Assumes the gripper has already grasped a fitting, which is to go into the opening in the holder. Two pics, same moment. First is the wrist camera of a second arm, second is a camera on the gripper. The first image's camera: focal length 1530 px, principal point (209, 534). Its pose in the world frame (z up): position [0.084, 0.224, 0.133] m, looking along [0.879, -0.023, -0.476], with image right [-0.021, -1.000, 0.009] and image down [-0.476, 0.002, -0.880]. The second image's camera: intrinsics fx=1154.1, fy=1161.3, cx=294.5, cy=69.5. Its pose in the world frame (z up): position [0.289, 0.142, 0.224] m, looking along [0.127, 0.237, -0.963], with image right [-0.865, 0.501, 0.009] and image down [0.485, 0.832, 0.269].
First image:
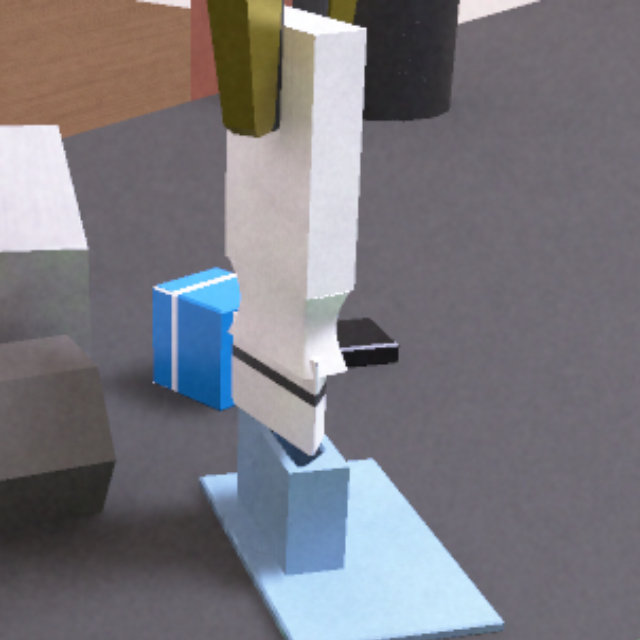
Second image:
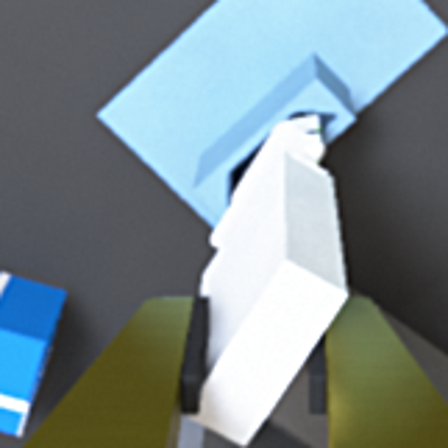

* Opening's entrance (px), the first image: (291, 431)
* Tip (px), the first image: (283, 425)
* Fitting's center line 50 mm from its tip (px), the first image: (291, 140)
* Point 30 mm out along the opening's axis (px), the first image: (298, 265)
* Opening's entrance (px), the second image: (273, 155)
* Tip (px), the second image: (268, 165)
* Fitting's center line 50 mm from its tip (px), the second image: (265, 289)
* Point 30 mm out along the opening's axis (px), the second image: (271, 218)
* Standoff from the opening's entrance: 0.02 cm
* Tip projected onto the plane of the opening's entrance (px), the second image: (268, 165)
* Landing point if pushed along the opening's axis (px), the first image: (283, 426)
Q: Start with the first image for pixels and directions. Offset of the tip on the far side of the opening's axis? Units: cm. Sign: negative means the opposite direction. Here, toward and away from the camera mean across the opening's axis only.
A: 0.18
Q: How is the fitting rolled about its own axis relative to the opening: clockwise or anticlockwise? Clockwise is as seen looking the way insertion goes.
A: Anticlockwise
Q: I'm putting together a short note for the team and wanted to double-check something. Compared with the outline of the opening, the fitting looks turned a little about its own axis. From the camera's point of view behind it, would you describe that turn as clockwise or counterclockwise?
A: Counterclockwise
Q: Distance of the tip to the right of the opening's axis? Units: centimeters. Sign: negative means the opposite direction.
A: -0.14
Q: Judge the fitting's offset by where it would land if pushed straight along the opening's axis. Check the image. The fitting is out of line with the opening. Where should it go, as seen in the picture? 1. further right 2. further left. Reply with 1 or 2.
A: 1
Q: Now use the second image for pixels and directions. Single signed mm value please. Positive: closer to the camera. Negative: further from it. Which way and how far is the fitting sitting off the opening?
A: -2.1
